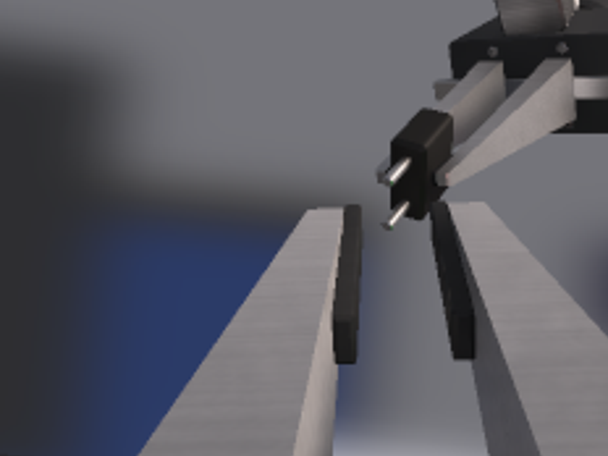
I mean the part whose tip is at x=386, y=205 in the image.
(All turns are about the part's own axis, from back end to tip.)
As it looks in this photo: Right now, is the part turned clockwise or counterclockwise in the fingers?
clockwise

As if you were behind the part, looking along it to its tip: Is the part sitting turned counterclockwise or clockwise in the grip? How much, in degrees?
counterclockwise, 14.8°

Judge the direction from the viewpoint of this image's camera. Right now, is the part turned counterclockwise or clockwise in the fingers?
clockwise
